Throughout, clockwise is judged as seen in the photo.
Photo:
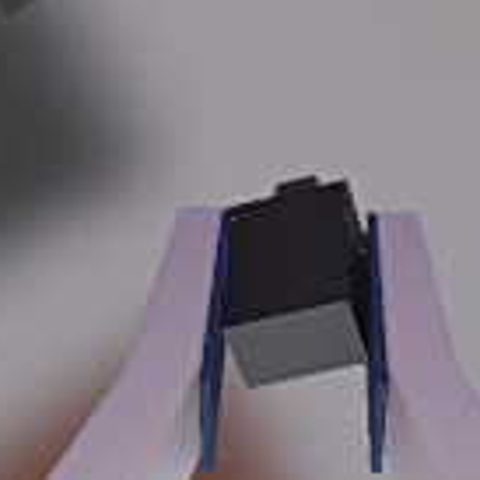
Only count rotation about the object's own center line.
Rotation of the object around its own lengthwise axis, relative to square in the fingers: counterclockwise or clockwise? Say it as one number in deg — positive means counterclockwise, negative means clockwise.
+18
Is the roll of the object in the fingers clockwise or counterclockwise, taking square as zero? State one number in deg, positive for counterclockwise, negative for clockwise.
+18
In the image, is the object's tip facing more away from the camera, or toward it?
away
